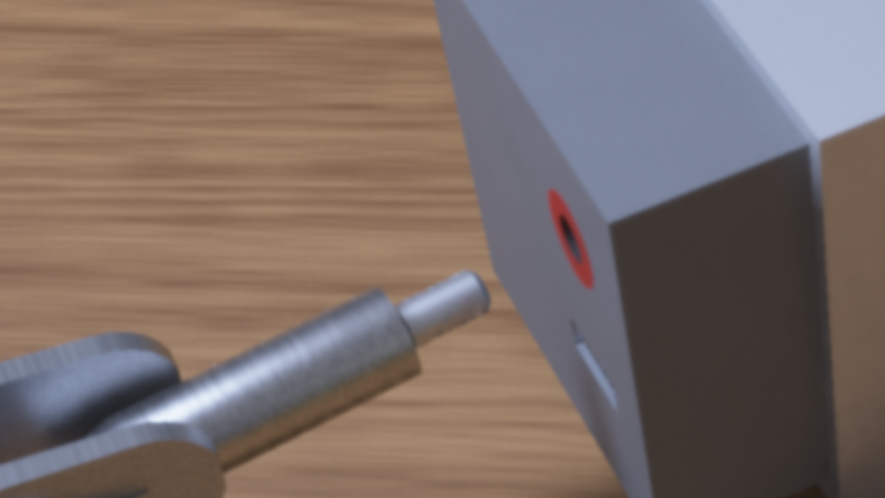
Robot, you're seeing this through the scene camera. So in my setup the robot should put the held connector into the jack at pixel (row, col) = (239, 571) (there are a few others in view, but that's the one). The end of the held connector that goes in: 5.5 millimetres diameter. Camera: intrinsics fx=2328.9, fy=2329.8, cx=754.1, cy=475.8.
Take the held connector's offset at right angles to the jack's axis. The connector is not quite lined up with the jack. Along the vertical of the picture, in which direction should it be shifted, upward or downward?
Upward
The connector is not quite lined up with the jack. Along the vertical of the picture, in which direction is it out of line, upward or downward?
Downward
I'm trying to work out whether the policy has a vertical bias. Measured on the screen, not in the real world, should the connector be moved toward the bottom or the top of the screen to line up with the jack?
Top
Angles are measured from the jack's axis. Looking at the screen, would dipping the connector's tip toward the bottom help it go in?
Yes
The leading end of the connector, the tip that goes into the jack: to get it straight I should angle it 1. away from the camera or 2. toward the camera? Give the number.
2
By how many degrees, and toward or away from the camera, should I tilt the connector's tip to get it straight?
3.6 degrees, toward the camera.
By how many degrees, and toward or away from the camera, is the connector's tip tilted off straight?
3.6 degrees, away from the camera.
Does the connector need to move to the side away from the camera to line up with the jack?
No
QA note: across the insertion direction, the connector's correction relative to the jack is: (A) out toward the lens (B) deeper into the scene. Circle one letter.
A
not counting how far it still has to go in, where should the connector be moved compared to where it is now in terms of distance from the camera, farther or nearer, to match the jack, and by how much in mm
nearer, 13.9 mm
